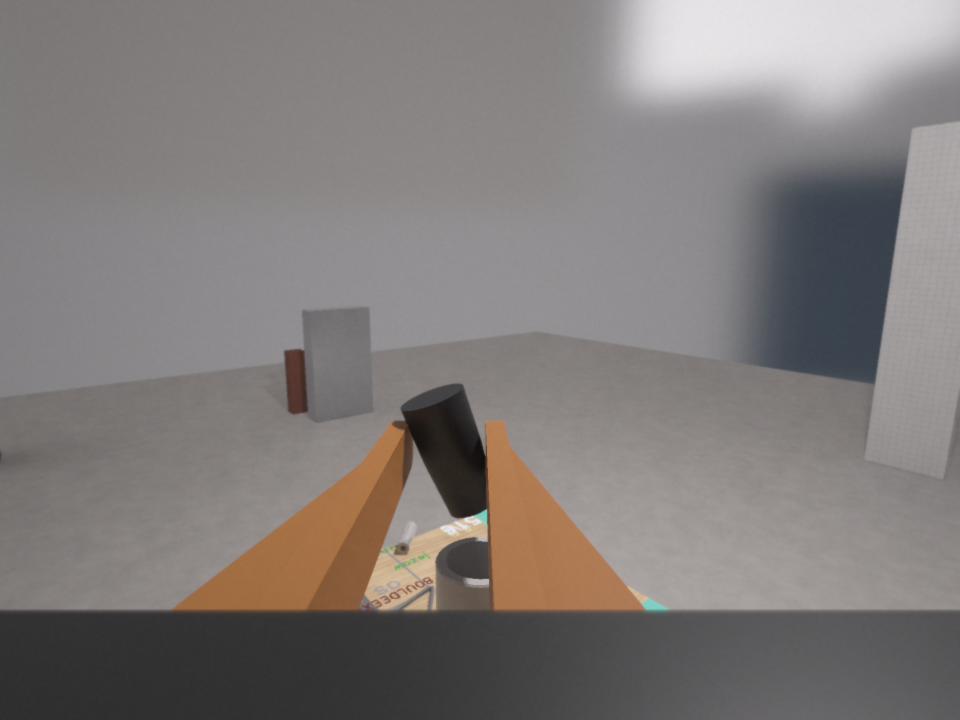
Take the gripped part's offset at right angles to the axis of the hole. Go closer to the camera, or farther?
Closer.

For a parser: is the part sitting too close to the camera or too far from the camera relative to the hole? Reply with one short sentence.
It is too far from the camera.

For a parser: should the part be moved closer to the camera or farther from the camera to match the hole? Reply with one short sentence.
It should be moved closer to the camera.

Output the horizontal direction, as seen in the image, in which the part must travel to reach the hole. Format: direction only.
right

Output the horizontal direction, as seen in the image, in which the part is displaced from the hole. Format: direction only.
left

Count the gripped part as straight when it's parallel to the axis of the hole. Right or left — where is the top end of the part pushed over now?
It is pushed over to the left.

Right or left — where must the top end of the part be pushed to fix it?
It must be pushed to the right.
